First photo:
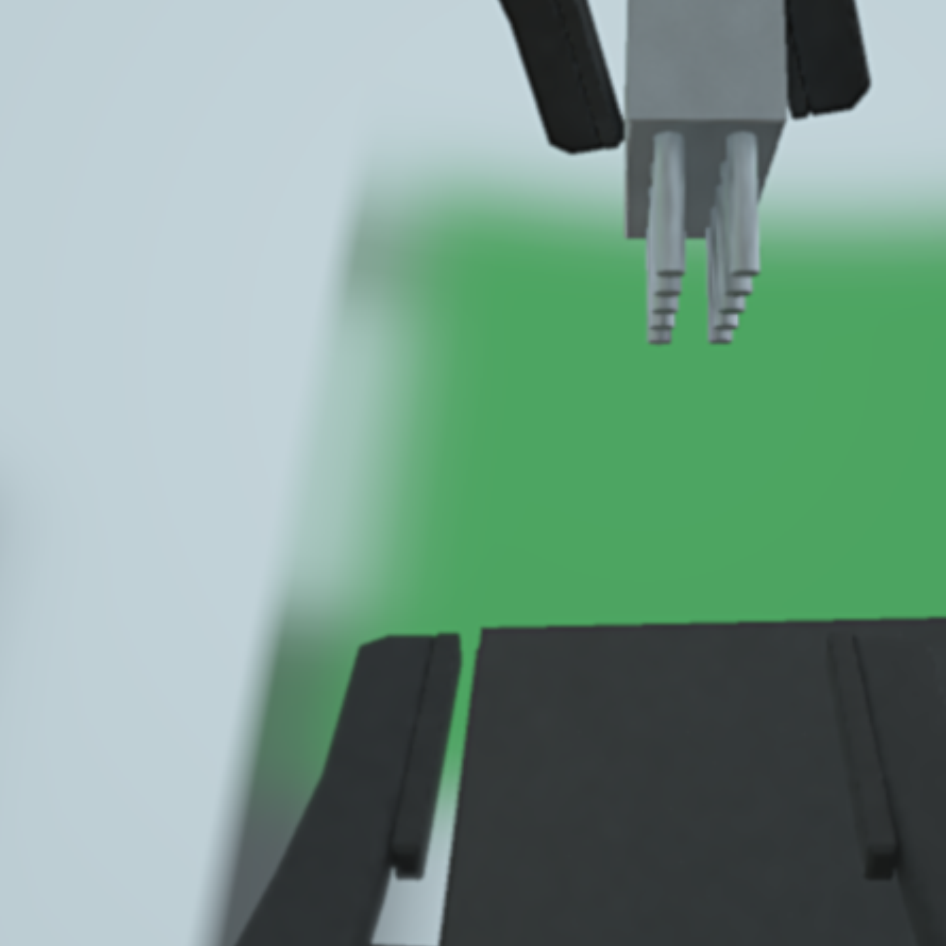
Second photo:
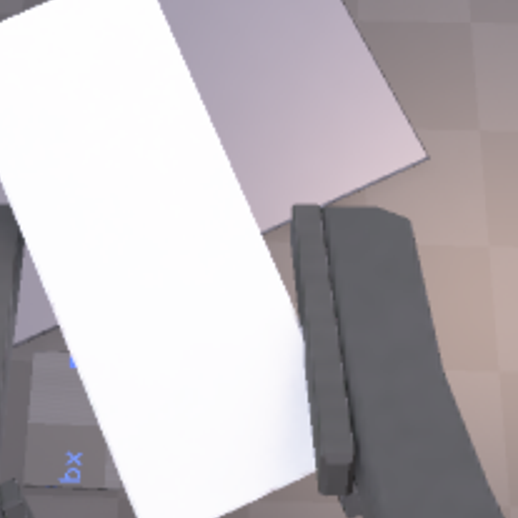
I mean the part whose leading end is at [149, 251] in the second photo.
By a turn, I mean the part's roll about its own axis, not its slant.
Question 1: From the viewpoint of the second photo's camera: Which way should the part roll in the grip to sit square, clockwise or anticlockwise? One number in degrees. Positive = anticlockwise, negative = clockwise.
-24

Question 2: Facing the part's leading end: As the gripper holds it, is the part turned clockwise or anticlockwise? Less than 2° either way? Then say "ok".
clockwise

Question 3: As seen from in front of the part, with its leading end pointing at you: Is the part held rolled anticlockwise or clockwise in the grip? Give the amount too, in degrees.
24° clockwise

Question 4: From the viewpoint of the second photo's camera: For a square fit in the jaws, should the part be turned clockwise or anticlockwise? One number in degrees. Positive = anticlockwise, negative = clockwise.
-24
